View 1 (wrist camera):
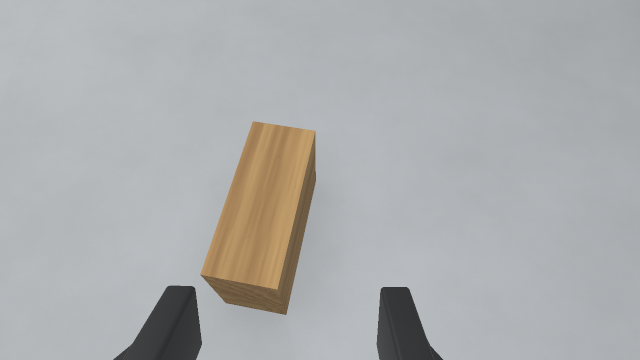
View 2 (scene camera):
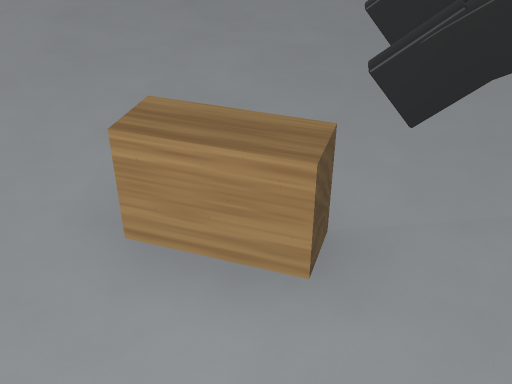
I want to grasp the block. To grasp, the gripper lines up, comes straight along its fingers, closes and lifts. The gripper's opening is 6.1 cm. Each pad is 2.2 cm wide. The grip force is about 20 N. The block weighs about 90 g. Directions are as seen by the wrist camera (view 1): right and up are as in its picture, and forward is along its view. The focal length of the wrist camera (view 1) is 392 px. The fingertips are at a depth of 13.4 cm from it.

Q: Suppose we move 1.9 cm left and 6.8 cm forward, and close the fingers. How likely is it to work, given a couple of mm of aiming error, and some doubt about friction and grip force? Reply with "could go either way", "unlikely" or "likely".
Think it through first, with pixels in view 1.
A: Open fingertips: (202, 271) and (320, 272)
Their height above the table: 2.0 cm
Way in: clear.
The fingers overlap it by 3.2 cm from their tips.
Width at the pads: 3.6 cm
Once gripped, the pads press on it about 5° from head-on.
Weight: about 90 g
Center of mass: (269, 218)
The pads can hold that.
Answer: likely
